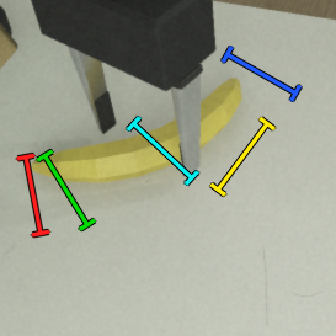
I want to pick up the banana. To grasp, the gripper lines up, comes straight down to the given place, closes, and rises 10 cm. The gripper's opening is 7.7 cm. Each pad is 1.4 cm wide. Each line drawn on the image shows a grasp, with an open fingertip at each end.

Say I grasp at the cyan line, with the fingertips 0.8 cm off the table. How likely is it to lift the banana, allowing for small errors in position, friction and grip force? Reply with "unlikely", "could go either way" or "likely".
likely
